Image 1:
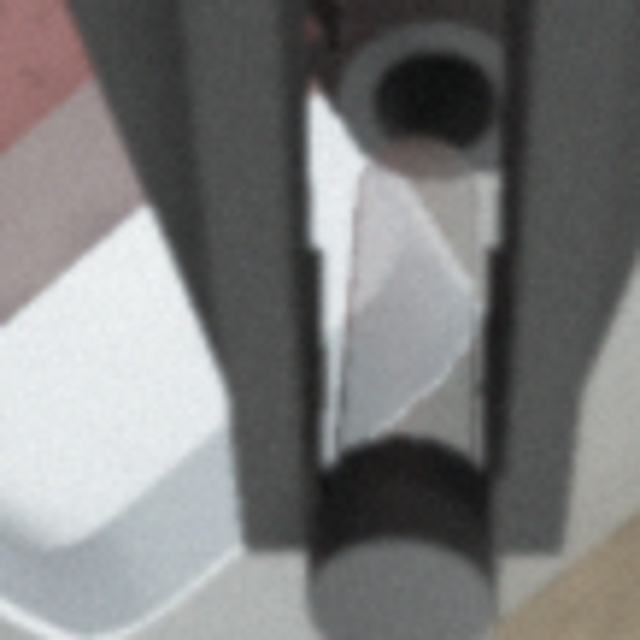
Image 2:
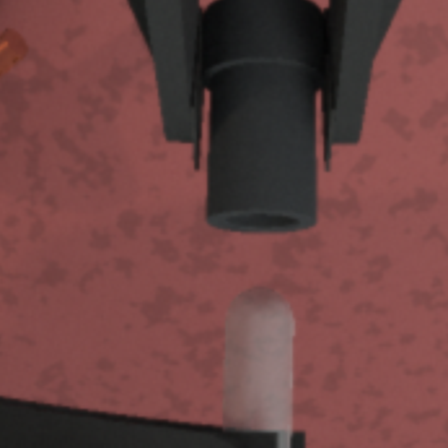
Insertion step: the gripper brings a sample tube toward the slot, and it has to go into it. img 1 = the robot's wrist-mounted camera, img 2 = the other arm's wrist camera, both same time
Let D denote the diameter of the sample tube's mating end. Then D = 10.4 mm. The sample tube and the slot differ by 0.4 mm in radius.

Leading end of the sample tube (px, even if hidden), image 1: (418, 166)
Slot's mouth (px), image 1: (434, 104)
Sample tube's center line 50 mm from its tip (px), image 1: (400, 605)
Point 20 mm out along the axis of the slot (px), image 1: (436, 246)
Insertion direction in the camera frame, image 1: [0.01, -0.71, 0.70]
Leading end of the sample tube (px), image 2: (260, 287)
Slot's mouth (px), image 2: (261, 222)
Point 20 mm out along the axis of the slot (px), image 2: (259, 352)
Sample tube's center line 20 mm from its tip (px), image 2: (256, 417)
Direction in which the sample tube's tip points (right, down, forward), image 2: [0.03, -0.96, 0.27]
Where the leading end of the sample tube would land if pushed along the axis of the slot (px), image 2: (261, 224)
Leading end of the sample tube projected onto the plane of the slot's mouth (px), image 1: (418, 99)
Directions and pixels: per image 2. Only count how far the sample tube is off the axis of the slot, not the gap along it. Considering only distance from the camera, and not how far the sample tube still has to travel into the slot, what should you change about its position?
Move it closer to the camera
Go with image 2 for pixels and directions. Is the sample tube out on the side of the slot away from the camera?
Yes
